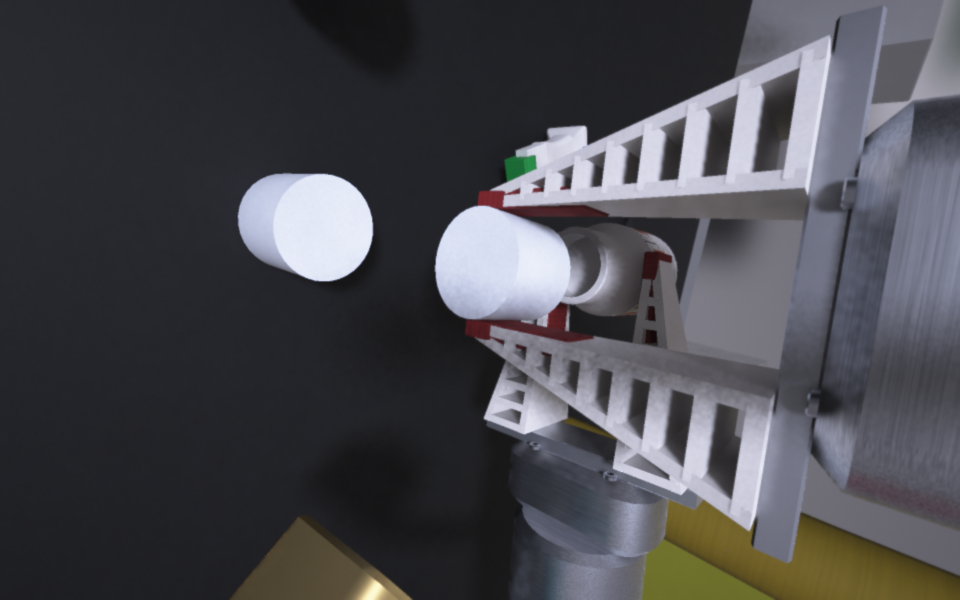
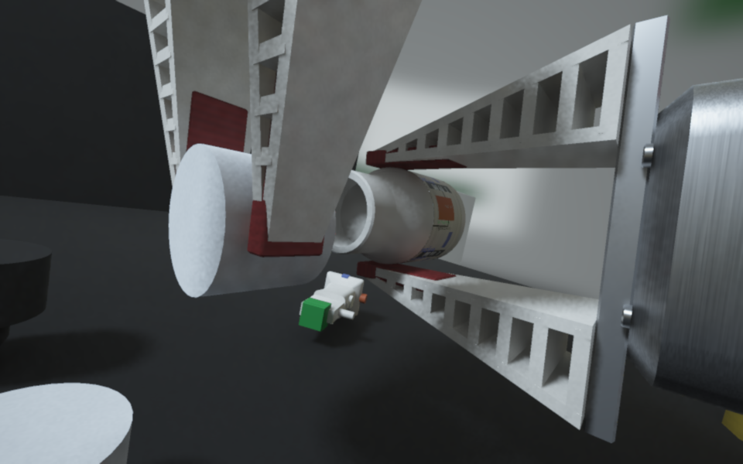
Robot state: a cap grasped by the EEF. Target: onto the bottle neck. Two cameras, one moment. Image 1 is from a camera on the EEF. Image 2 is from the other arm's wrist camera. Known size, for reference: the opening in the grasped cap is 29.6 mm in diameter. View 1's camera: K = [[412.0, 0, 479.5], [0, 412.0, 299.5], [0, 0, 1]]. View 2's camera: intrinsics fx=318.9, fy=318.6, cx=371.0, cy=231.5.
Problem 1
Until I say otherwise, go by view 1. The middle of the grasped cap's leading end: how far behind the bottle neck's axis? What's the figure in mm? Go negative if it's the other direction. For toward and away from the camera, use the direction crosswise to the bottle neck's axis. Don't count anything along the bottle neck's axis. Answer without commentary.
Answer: +4
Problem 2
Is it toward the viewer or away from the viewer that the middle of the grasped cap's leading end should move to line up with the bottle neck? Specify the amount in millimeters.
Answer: Toward, 4 mm
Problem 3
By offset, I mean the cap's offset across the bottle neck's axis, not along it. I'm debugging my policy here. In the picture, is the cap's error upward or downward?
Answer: Downward
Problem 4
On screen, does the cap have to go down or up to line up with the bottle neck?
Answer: Up
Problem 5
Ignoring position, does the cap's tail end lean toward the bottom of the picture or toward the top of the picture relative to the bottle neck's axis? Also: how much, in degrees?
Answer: Up, 3 deg
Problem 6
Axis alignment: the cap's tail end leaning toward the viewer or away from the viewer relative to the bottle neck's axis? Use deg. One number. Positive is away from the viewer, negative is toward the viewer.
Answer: 0
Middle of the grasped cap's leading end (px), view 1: (527, 272)
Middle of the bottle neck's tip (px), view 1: (571, 265)
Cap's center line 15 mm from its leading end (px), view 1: (499, 267)
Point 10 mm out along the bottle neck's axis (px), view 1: (556, 263)
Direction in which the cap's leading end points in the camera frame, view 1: [0.67, 0.05, 0.74]
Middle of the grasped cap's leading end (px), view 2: (297, 225)
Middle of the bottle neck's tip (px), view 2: (340, 212)
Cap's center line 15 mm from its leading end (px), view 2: (245, 222)
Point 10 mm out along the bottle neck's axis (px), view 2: (317, 210)
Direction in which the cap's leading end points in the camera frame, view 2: [0.67, 0.02, 0.74]
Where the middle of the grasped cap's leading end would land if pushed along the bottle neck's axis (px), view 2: (347, 226)
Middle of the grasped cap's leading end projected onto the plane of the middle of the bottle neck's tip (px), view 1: (559, 275)
